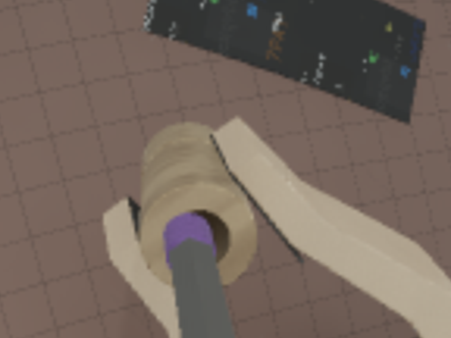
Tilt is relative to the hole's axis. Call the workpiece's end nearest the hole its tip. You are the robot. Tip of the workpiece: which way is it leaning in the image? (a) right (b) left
b
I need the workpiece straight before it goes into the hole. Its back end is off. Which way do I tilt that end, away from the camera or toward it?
Toward the camera.
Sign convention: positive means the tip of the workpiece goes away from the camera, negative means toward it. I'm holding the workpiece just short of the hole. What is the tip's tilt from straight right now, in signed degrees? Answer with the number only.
-3.0
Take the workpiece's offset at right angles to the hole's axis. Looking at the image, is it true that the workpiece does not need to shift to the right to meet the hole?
No
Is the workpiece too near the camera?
Yes
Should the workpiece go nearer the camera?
No
